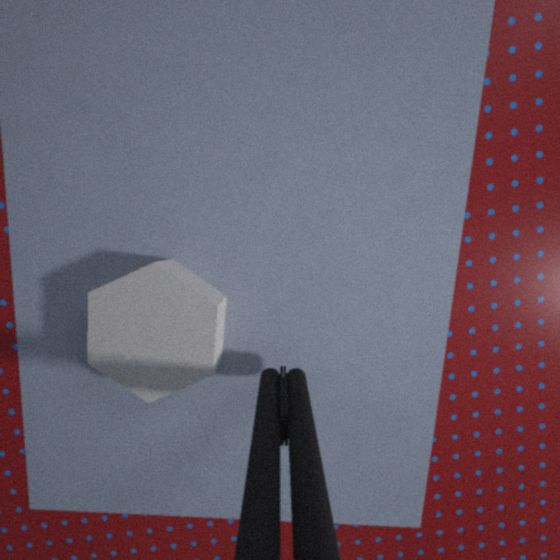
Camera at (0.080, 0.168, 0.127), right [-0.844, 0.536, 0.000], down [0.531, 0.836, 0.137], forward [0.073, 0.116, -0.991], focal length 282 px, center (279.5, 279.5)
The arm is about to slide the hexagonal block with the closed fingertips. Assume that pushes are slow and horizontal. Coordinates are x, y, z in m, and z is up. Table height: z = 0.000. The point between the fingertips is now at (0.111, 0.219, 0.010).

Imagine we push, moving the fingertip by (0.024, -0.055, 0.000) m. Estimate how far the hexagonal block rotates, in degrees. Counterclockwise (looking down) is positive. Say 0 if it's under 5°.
20

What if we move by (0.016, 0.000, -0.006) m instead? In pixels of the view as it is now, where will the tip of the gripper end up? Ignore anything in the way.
(253, 390)

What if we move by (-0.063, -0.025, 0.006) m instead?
(383, 253)
